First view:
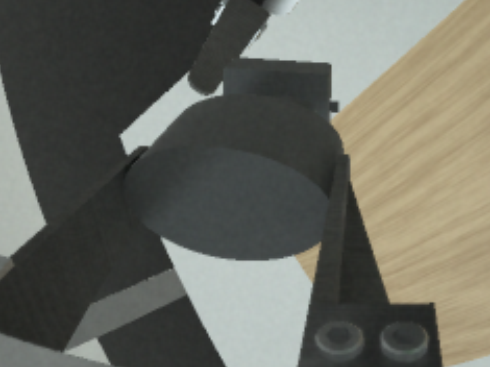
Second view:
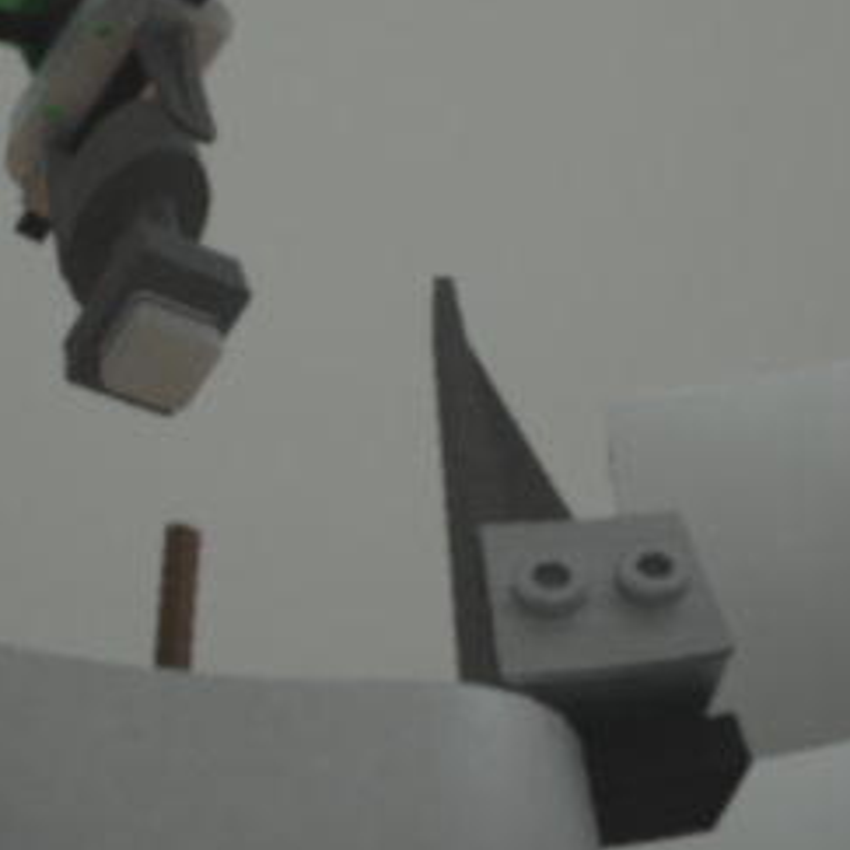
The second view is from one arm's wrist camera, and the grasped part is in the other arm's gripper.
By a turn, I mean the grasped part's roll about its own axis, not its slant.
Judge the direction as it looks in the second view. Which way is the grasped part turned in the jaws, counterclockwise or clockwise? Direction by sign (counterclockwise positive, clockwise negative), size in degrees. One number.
3
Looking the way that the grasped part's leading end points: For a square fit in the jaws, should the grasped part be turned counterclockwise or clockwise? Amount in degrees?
counterclockwise, 3°
